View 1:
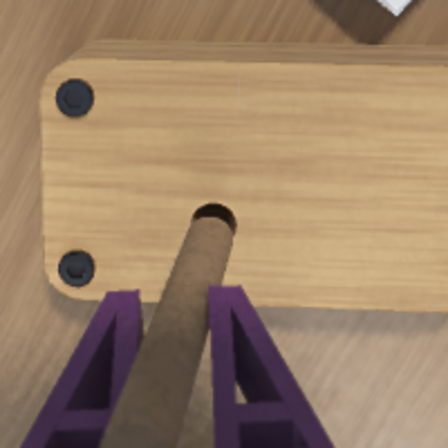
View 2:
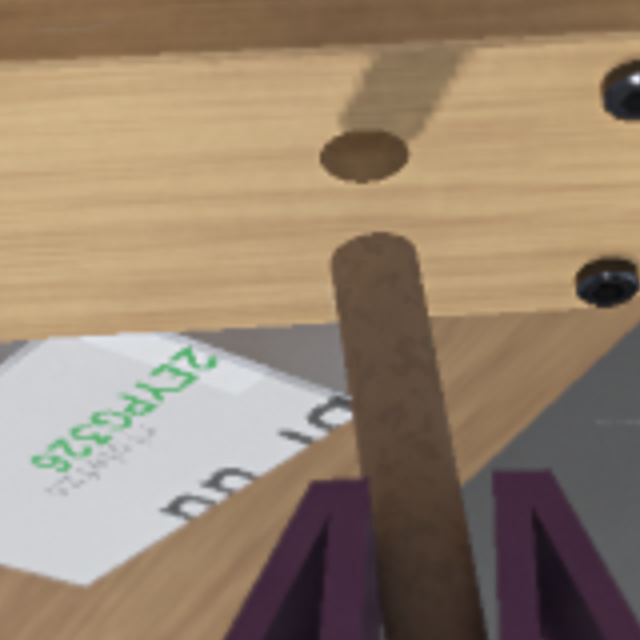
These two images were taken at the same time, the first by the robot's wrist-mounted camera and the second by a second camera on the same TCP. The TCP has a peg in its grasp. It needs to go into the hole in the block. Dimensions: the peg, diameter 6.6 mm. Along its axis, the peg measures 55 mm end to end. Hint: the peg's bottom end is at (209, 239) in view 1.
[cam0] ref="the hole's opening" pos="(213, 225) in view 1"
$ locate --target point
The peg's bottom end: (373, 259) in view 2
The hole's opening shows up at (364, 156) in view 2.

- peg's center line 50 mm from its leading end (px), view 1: (145, 428)
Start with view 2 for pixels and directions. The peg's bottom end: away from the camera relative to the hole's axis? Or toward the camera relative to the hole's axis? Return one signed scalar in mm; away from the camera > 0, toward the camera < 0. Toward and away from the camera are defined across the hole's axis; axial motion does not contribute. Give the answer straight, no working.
1
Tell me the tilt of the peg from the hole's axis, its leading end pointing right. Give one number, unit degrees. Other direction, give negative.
-5
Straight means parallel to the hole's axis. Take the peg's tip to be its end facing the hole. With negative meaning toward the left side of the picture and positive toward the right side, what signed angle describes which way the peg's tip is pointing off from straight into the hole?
-5°
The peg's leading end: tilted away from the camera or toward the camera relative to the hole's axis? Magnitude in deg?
away, 3°
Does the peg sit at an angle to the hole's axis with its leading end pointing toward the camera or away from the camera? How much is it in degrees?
away, 3°
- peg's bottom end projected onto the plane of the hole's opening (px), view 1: (212, 220)
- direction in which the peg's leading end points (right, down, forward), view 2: [-0.15, -0.78, 0.61]
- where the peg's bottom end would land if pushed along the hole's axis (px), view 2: (367, 162)
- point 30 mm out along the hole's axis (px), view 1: (204, 299)
